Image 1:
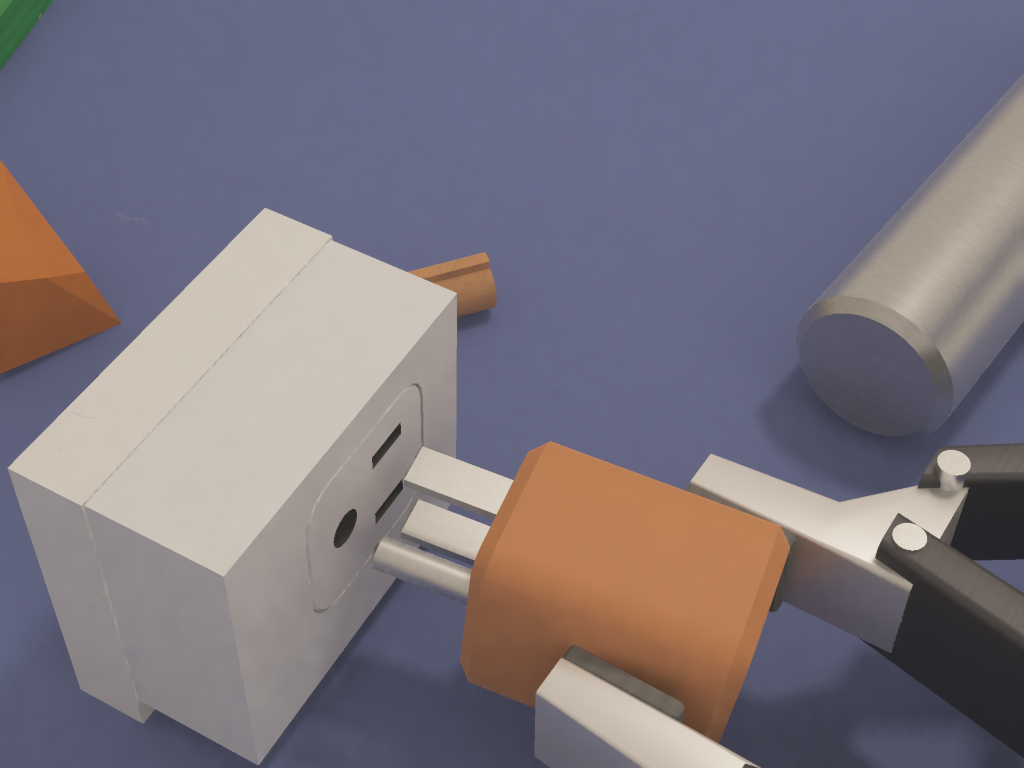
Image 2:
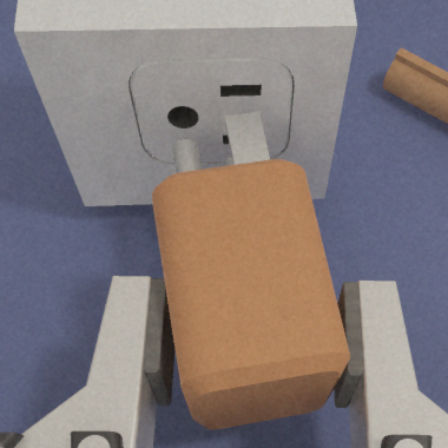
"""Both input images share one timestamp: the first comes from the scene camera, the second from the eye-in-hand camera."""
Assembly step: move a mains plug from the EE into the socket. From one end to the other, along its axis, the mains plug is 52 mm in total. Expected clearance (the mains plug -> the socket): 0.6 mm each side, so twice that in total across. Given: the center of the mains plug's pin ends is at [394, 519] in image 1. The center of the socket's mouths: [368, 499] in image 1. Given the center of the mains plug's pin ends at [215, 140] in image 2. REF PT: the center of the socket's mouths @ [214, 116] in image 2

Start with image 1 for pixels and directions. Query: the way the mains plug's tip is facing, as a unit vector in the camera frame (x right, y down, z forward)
[-0.93, -0.34, 0.17]
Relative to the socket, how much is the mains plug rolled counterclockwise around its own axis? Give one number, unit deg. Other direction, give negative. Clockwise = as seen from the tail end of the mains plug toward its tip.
0
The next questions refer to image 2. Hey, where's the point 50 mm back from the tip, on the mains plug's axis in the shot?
[264, 391]
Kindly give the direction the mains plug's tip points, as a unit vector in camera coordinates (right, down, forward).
[-0.19, -0.93, 0.30]
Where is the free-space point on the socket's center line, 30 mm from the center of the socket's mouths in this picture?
[219, 253]
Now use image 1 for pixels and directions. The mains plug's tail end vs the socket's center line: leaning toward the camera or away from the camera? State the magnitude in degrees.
Away, 7 degrees
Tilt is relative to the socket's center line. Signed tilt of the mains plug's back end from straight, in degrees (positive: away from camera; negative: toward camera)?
+7°
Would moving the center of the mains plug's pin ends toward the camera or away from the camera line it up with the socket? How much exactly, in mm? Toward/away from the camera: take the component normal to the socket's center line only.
Toward, 2 mm
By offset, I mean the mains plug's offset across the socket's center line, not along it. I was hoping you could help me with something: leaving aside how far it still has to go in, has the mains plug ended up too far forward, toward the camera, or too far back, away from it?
back
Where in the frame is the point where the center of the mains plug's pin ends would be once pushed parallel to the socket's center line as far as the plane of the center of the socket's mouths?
[368, 507]
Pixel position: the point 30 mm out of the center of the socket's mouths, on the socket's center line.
[558, 589]
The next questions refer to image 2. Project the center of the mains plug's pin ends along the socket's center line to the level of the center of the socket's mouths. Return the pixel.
[214, 123]
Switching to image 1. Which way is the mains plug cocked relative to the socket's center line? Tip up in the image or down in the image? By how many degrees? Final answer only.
Down, 4 degrees
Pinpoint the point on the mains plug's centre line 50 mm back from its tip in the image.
[735, 649]
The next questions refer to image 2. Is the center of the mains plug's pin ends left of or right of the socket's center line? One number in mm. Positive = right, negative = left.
0
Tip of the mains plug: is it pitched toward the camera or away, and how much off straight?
Toward, 4°
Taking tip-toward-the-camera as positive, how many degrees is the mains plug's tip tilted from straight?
4 degrees
